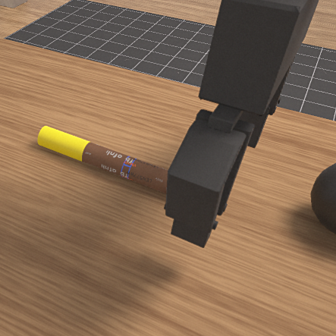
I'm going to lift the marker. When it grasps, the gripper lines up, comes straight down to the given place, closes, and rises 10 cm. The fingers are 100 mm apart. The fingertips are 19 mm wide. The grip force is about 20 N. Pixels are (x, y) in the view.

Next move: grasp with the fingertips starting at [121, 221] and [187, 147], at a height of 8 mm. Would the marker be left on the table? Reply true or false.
false
